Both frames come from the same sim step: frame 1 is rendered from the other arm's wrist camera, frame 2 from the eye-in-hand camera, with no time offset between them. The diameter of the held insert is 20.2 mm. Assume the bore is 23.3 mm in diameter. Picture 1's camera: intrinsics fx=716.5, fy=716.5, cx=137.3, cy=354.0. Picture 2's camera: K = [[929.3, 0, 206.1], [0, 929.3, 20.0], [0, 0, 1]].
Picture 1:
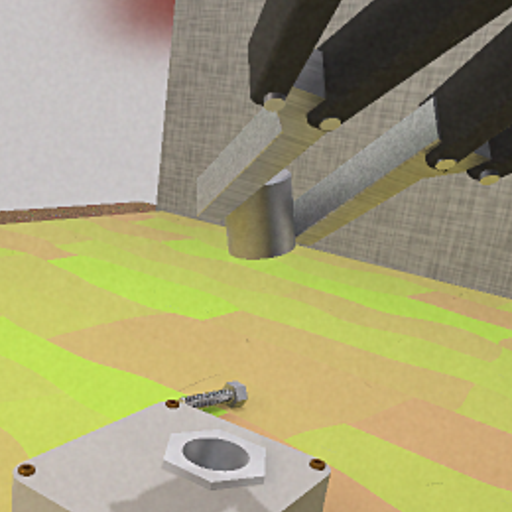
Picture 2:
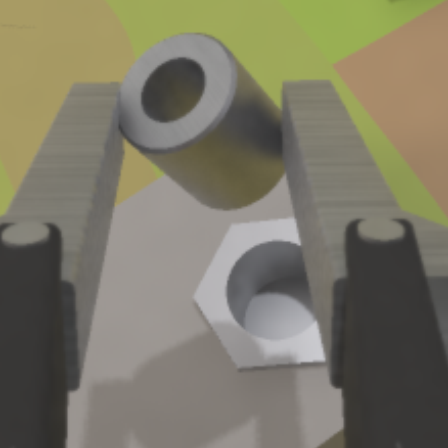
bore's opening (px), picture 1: [215, 453]
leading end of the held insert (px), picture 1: [261, 248]
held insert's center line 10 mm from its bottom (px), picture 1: [259, 216]
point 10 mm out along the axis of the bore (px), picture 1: [219, 427]
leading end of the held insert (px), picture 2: [235, 152]
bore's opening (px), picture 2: [276, 288]
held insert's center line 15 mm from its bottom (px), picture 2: [194, 111]
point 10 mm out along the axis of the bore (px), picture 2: [269, 272]
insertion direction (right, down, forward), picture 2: [0.21, 0.58, 0.79]
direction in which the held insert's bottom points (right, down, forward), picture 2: [0.44, 0.52, 0.73]
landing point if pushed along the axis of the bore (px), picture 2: [294, 301]
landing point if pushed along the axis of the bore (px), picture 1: [230, 457]
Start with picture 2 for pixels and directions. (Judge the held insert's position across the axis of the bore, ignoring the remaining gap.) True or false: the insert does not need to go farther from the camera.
False
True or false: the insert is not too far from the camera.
True
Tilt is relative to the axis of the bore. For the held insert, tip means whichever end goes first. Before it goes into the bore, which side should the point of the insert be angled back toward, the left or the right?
It should be angled back toward the left.
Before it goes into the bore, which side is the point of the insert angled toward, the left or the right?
It's angled toward the right.
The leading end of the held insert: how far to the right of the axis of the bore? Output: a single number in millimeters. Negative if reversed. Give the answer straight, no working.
2.7
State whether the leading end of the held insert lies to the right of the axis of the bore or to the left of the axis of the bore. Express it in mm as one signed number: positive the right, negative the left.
2.7
